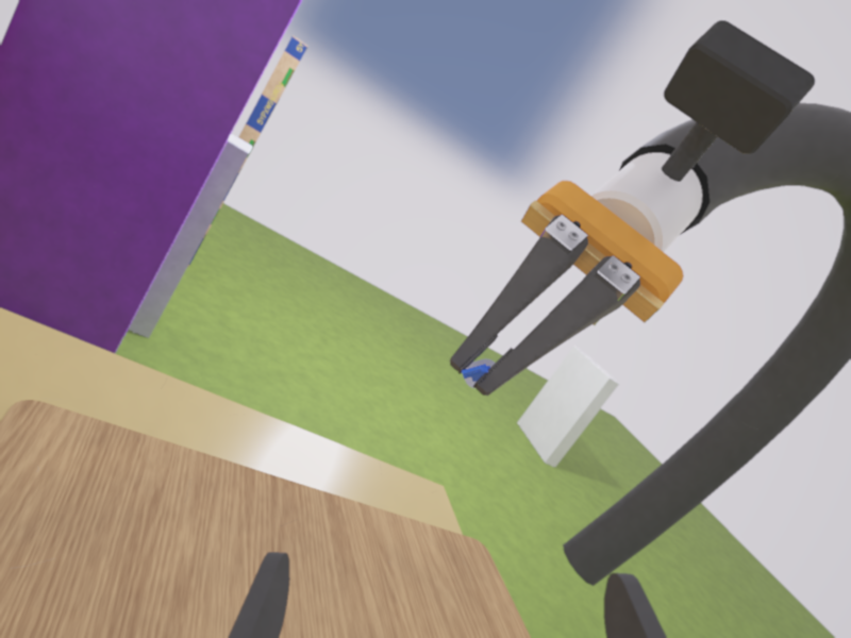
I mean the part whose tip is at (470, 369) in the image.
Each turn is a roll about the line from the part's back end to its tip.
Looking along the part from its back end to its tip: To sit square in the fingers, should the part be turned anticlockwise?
no

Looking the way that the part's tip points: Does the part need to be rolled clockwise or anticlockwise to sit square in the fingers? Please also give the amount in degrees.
clockwise, 32°

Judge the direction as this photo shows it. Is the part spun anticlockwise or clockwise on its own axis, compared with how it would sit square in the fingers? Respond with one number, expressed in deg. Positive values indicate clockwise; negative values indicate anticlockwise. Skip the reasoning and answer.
32
